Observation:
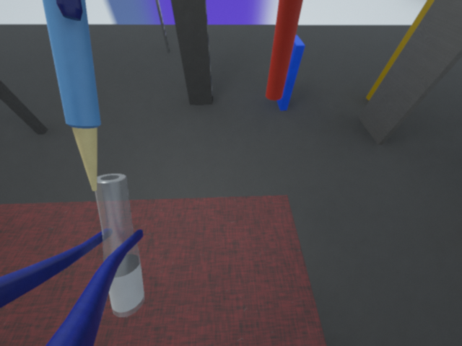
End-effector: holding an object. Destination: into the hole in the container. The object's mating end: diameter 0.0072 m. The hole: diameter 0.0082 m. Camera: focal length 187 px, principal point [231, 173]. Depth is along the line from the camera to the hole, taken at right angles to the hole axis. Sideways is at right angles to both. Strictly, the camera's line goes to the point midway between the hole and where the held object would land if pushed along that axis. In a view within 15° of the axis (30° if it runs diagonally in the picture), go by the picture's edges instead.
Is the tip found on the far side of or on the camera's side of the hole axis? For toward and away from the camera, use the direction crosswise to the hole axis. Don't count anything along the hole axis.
camera's side
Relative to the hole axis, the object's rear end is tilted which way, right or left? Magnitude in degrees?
1° right
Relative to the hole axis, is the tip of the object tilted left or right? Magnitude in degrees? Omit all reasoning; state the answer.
1° left
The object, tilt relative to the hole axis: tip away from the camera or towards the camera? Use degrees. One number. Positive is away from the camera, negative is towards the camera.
7
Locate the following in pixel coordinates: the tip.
[94, 190]
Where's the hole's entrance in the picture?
[110, 177]
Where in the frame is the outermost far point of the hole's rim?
[109, 175]
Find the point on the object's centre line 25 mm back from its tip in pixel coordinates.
[84, 126]
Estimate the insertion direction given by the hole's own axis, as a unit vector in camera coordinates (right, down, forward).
[-0.05, 0.96, 0.29]
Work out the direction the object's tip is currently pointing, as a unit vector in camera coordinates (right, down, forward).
[-0.13, 0.92, 0.37]
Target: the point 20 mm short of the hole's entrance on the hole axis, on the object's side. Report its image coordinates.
[104, 136]
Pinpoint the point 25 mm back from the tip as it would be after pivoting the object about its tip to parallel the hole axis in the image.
[83, 125]
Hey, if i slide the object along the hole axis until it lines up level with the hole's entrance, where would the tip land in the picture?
[95, 192]
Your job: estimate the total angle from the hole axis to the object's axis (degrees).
7
